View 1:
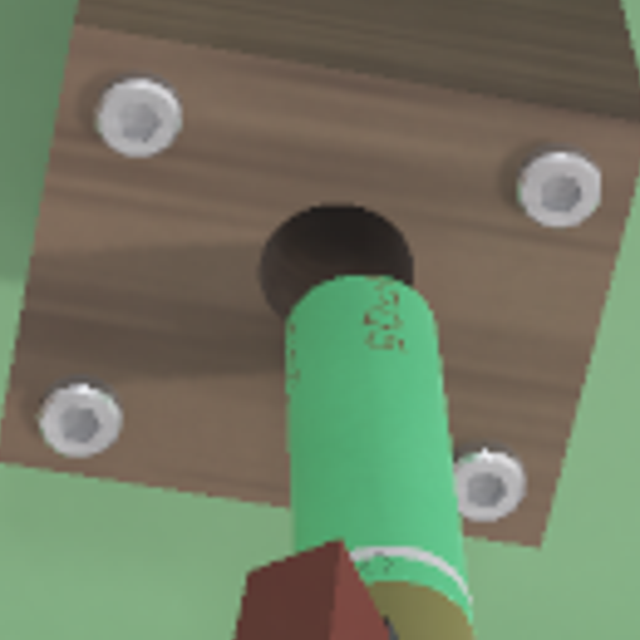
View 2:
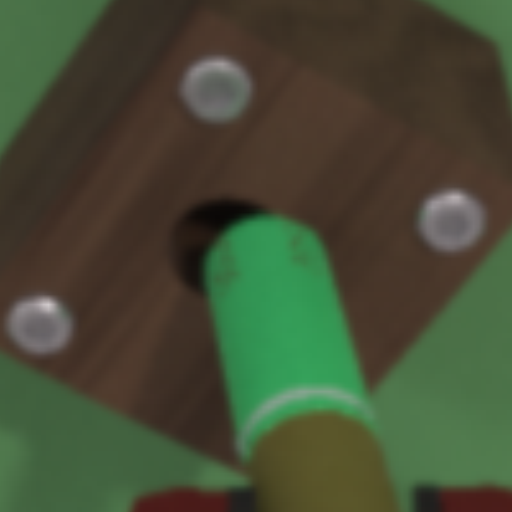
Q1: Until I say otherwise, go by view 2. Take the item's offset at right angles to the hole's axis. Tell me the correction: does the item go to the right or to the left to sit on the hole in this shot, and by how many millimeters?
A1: To the left, 3.2 millimeters
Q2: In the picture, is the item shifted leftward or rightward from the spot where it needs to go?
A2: It's shifted rightward.
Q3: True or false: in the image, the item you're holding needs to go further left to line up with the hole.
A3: True
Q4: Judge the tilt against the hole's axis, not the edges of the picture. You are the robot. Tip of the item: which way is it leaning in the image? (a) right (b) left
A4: b
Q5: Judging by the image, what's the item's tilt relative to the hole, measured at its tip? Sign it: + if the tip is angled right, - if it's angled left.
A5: -7°
